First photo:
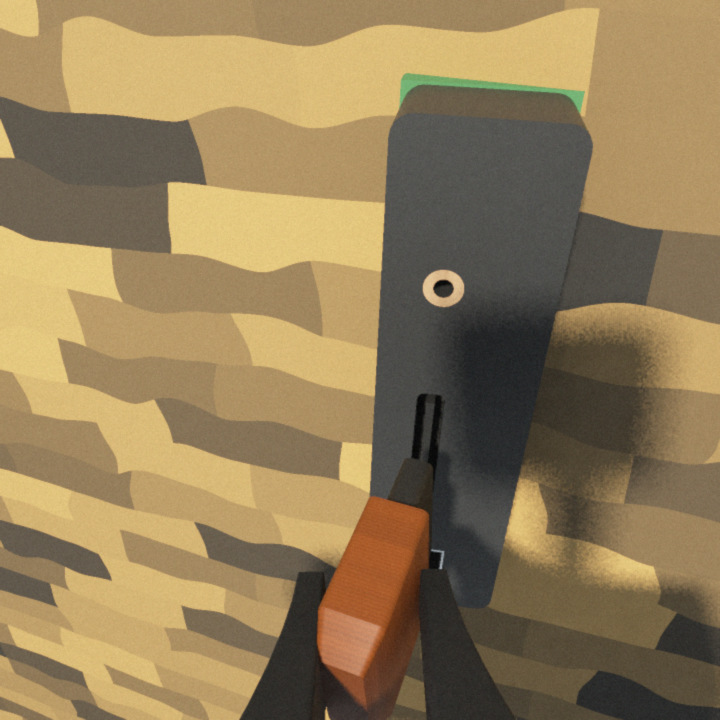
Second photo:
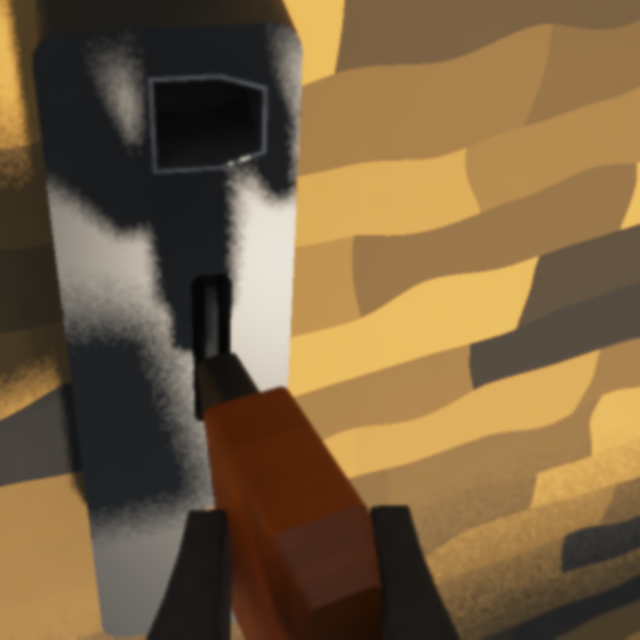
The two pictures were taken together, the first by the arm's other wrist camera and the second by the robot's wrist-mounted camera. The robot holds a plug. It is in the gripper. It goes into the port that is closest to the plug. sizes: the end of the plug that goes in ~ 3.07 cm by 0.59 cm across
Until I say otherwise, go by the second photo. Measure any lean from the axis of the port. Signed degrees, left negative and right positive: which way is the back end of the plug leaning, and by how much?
+13.0°
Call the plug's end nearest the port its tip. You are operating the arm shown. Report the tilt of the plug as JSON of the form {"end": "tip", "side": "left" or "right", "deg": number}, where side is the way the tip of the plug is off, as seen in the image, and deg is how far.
{"end": "tip", "side": "left", "deg": 13.0}
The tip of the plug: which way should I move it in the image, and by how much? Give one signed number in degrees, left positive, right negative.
-13.0°
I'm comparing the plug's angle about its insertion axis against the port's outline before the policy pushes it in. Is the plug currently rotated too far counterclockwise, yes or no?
Yes.
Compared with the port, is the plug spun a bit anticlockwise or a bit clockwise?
anticlockwise
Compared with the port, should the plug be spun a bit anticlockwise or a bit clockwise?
clockwise
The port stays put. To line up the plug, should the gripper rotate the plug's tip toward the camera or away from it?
Rotate the tip 7.3° toward the camera.
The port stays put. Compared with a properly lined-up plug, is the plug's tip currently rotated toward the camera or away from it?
The tip is rotated 7.3° away from the camera.
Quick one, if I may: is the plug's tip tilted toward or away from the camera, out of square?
Away
